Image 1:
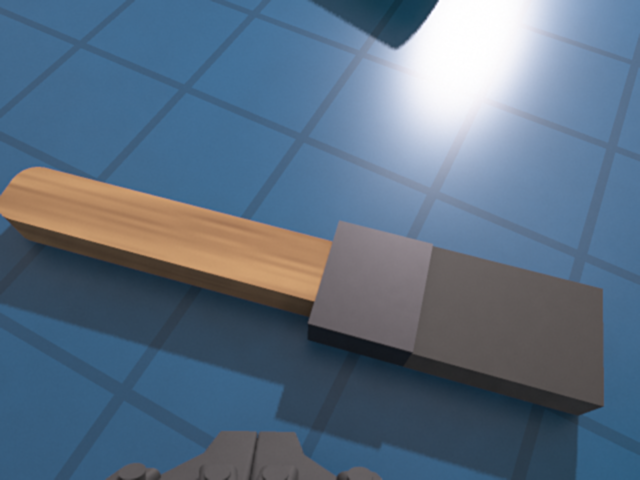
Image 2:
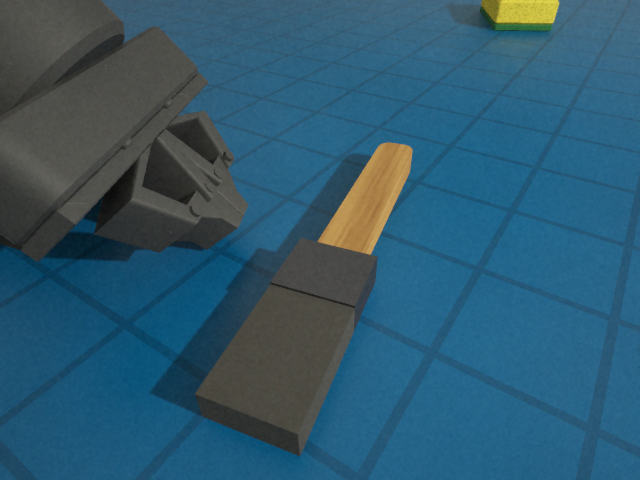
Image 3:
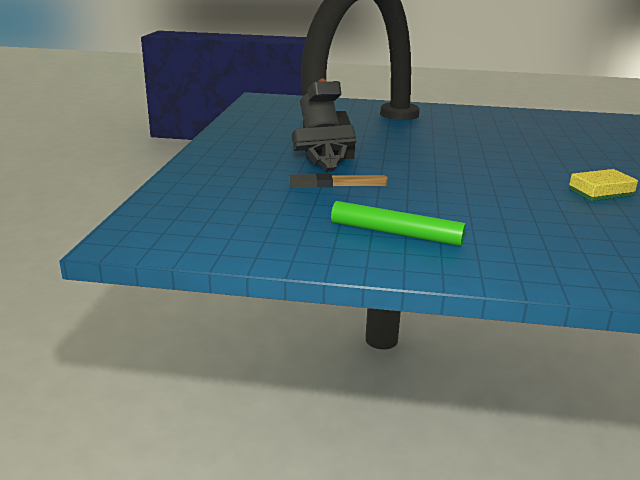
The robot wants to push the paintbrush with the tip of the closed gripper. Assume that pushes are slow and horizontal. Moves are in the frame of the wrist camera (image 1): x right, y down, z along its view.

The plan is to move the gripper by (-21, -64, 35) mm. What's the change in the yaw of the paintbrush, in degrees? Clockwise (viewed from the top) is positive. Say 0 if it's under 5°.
20

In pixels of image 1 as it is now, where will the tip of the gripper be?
(199, 195)

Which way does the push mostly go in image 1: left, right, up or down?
up
